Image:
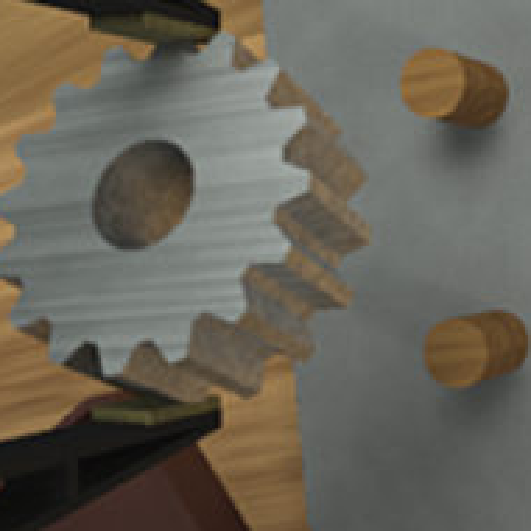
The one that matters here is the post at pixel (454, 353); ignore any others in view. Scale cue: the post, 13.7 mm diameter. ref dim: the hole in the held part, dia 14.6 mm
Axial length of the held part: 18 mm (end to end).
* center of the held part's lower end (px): (217, 243)
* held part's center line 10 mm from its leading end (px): (176, 216)
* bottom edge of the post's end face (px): (459, 388)
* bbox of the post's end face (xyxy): [422, 318, 487, 388]
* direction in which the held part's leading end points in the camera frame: [0.36, 0.31, 0.88]
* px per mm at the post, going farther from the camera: 4.8
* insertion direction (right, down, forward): [0.40, -0.05, 0.92]
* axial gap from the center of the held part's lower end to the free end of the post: 77.0 mm
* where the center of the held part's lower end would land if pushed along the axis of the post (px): (442, 238)
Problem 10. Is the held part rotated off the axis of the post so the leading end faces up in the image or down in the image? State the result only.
down
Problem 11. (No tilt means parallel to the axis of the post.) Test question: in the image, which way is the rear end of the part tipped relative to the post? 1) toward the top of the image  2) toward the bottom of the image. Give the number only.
1
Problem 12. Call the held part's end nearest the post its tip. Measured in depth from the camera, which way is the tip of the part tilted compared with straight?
Away from the camera
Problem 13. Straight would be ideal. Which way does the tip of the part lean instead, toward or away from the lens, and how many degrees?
Away from the lens, 4°
